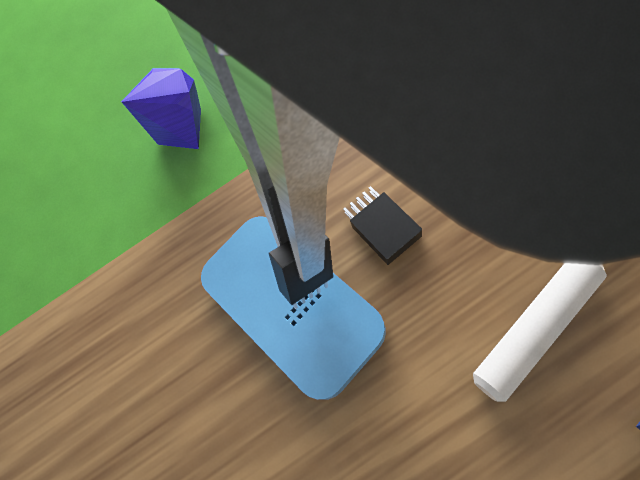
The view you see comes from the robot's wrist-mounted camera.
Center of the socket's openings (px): [302, 306]
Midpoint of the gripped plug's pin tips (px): [308, 293]
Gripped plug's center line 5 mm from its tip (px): [307, 286]
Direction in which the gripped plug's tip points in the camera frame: [0.08, 0.63, 0.77]
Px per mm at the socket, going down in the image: 2.6
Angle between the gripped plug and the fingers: 0°
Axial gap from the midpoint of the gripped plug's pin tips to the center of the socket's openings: 6.9 mm
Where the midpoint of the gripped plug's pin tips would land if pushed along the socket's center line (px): [312, 298]
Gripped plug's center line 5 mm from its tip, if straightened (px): [305, 290]
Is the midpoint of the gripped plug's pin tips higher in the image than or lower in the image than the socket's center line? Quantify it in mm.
3.2 mm higher
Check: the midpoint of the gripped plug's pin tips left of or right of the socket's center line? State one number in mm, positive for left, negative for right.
-3.7
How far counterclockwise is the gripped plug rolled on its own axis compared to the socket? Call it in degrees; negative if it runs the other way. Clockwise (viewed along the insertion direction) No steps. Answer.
-7
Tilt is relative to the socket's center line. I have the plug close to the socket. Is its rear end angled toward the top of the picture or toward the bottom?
Top
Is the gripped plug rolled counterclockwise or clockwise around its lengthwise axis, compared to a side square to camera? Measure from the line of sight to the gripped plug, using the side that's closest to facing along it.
Counterclockwise
